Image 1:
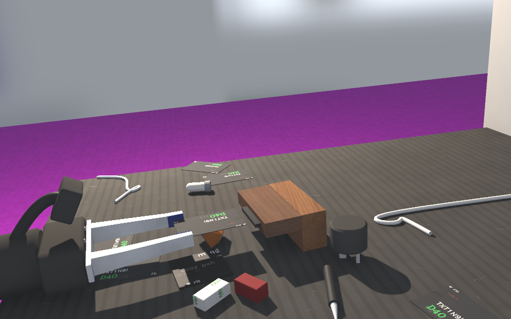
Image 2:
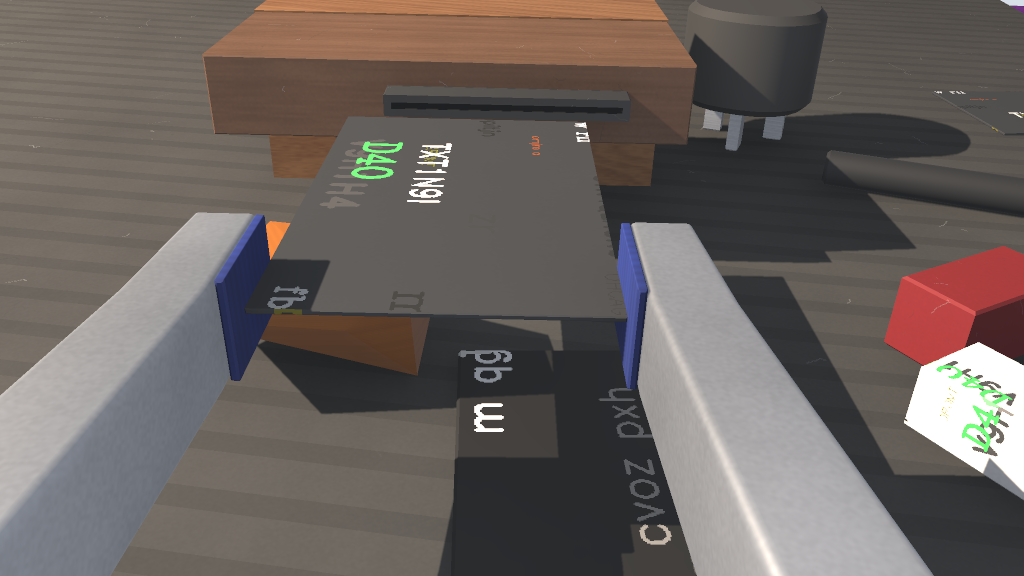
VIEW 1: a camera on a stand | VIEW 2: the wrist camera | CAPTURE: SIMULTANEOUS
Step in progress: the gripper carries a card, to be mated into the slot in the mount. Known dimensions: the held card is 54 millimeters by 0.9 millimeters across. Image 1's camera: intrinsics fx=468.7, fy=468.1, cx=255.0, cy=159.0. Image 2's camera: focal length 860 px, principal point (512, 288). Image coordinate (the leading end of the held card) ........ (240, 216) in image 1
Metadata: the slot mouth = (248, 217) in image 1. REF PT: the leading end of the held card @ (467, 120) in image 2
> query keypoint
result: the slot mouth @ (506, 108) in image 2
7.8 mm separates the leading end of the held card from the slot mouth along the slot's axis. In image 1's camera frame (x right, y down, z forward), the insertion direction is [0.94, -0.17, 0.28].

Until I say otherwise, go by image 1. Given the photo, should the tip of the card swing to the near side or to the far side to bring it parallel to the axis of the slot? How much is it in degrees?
0°
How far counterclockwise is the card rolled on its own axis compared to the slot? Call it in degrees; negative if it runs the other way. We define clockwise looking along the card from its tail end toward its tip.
0
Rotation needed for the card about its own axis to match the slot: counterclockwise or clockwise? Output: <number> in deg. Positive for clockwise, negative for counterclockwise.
0
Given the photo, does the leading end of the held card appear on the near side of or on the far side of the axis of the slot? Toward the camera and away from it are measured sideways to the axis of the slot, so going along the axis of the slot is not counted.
far side
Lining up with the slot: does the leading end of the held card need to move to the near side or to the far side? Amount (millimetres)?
near side, 8 mm
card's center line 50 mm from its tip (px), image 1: (203, 224)
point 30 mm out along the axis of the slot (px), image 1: (226, 221)
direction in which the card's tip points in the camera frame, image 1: [0.94, -0.17, 0.28]
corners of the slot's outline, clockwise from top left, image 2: (394, 102), (619, 107), (619, 114), (394, 108)
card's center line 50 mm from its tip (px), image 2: (452, 210)
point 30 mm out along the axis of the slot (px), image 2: (505, 153)
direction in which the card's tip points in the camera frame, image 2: [0.00, -0.49, 0.87]
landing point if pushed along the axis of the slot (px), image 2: (468, 110)
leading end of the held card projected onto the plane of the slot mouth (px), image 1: (246, 215)
